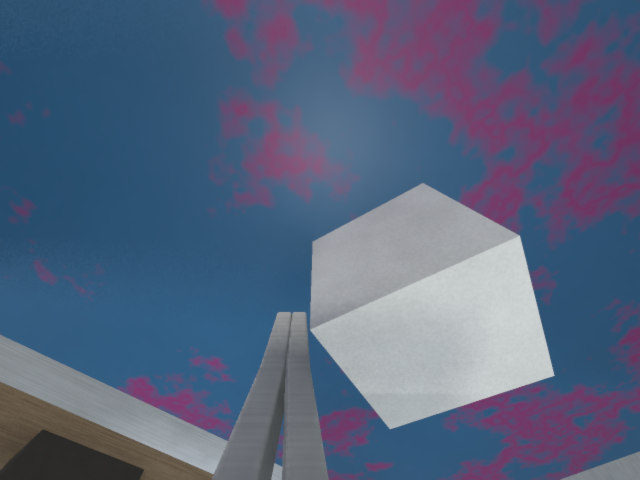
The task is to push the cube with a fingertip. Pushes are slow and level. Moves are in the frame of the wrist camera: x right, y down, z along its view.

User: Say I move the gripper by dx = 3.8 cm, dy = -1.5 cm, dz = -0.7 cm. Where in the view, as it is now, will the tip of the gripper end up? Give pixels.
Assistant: [386, 296]

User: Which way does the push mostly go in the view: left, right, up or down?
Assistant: right

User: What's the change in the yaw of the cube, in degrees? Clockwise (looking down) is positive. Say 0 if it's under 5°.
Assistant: -6
